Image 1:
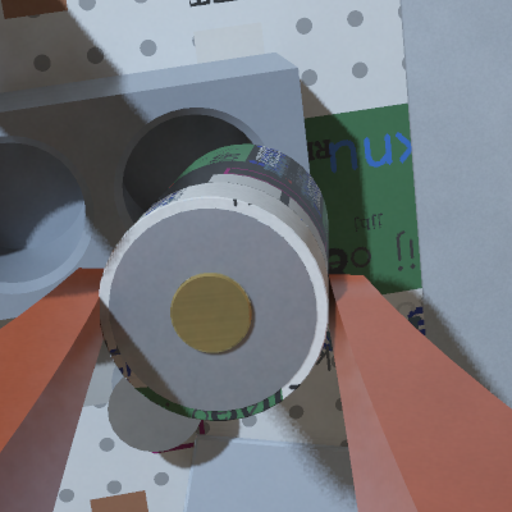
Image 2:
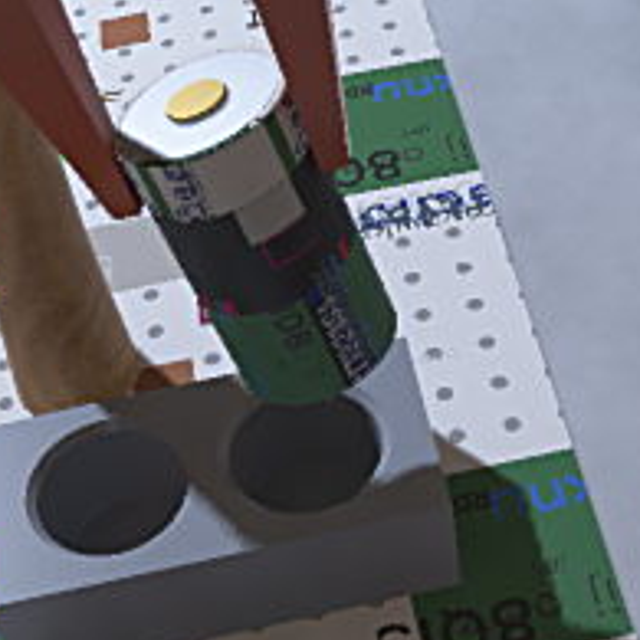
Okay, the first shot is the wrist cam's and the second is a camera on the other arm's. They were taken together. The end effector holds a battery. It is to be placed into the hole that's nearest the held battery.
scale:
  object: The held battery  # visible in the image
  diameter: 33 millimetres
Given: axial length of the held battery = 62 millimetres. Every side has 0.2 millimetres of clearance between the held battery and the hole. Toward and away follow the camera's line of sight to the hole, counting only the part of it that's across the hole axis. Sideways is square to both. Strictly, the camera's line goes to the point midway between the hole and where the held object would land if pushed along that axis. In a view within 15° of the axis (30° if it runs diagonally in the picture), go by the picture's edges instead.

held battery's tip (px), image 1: x=246, y=224
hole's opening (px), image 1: x=195, y=187
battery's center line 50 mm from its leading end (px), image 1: x=219, y=290
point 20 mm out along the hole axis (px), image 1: x=204, y=211
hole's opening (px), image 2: x=303, y=443
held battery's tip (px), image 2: x=319, y=343
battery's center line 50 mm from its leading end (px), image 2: x=221, y=151
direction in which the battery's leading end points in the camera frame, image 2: [0.26, 0.63, 0.73]
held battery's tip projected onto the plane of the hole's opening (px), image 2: x=337, y=440
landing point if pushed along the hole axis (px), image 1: x=226, y=186

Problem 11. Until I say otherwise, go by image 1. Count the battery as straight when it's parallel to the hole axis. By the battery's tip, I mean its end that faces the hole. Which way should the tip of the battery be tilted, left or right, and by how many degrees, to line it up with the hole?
Left, 10 degrees

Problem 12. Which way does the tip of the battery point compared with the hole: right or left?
Right

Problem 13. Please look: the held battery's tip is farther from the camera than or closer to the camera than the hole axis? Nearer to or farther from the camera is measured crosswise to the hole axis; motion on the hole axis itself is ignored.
farther

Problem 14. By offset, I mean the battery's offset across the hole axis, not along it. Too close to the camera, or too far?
Too far.

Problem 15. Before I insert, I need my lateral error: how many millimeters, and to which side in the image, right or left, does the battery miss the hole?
6.6 mm, right

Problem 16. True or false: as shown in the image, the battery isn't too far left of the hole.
True

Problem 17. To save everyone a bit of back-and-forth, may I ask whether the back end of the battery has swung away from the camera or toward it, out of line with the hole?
Toward

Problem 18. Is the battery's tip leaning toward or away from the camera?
It's leaning away from the camera.

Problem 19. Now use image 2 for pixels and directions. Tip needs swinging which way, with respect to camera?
Away from the camera.

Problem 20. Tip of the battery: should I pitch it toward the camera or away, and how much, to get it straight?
Away, 7°
